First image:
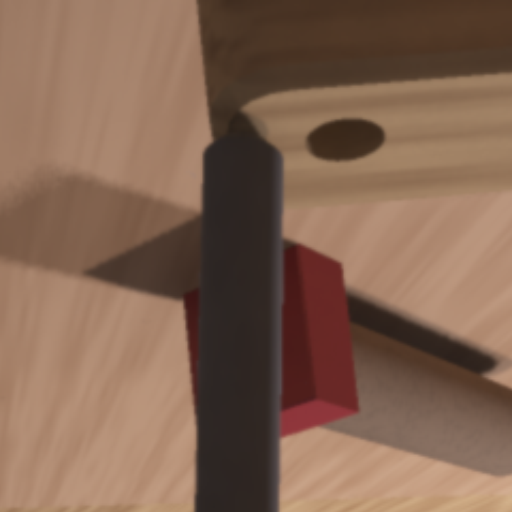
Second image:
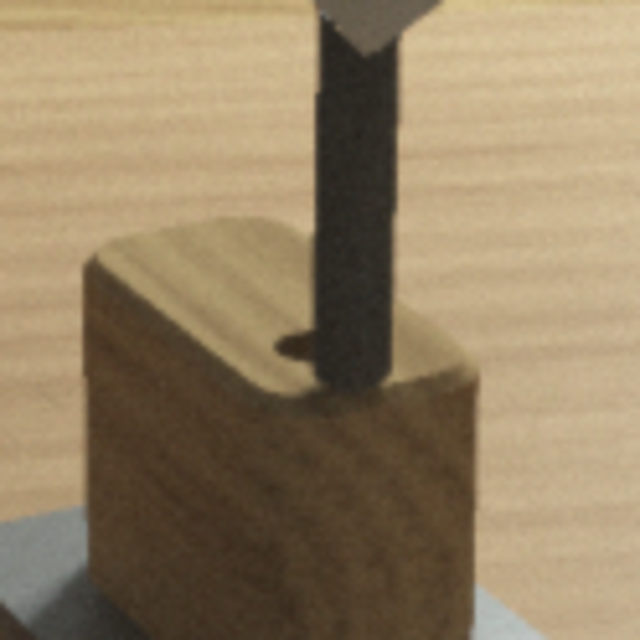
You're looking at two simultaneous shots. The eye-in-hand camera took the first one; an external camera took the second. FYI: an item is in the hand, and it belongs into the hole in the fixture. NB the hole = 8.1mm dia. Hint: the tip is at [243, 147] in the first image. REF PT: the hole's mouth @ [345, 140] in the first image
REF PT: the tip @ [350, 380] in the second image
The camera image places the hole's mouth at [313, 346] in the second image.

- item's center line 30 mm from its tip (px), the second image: [357, 106]
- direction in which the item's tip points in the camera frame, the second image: [-0.05, 0.87, 0.48]
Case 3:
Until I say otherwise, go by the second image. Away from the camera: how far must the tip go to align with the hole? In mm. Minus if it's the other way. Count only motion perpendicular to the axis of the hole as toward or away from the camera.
9.4
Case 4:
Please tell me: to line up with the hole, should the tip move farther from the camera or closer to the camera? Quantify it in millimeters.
farther, 9.4 mm
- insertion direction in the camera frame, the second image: [-0.03, 0.93, 0.37]
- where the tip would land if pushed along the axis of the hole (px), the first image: [243, 142]
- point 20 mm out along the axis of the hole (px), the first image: [367, 333]
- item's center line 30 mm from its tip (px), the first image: [238, 441]
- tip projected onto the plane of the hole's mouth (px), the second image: [350, 385]
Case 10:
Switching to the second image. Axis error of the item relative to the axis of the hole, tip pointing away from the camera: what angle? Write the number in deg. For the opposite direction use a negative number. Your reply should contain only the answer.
7.1
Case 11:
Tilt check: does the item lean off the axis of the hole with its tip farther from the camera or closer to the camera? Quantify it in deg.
farther, 7.1°
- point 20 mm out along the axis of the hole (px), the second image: [314, 159]
